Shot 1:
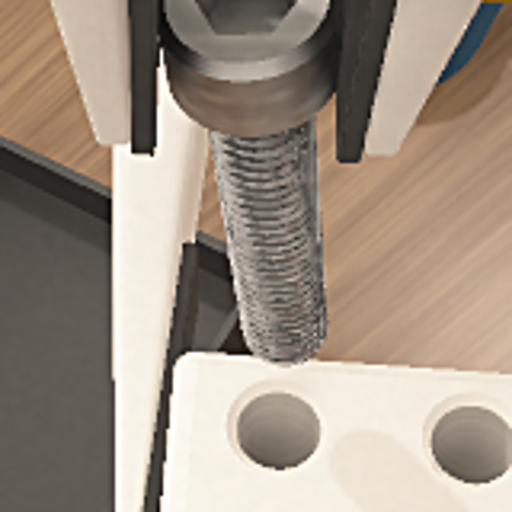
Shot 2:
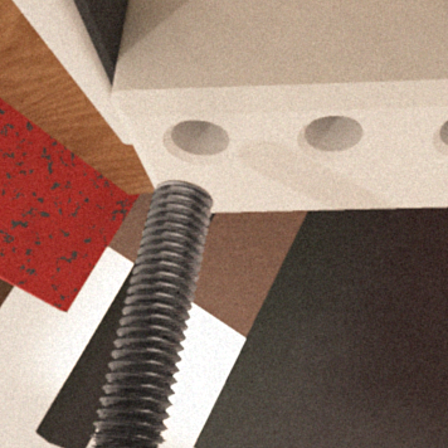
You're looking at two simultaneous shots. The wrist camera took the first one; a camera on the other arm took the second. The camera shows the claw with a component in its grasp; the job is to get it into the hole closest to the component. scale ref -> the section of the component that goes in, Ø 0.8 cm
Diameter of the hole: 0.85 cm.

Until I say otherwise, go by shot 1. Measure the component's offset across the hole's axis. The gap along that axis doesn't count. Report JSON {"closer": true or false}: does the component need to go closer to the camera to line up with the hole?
{"closer": true}
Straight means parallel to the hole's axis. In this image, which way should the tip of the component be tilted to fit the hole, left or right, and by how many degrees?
Left, 6 degrees
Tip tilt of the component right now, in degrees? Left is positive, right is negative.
-6°
